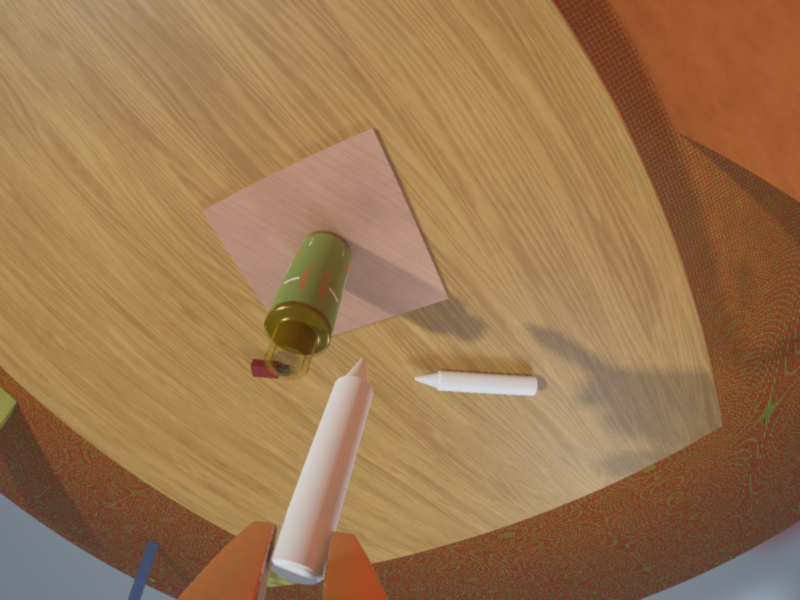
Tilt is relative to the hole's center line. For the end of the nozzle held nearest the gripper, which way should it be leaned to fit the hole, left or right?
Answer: right
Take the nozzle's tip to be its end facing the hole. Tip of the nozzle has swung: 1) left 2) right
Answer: 2
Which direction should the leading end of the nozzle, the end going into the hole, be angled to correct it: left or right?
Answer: left
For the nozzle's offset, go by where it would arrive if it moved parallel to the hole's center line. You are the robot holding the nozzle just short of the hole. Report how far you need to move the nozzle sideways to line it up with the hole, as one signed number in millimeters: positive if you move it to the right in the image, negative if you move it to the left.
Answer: -31.0 mm
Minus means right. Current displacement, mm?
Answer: -31.0 mm
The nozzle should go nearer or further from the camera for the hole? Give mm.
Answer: Further, 15.4 mm.
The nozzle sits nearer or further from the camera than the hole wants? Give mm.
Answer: Nearer, 15.4 mm.
